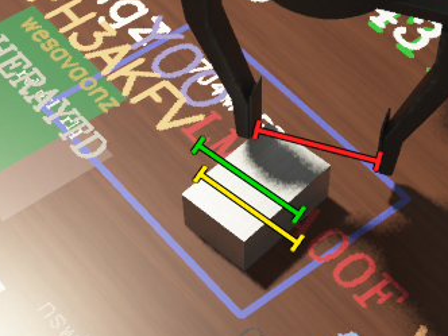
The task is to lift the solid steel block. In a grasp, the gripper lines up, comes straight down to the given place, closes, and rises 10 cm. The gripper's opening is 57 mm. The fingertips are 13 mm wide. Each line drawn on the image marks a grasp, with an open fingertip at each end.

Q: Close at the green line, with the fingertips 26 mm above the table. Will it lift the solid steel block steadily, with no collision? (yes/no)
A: no
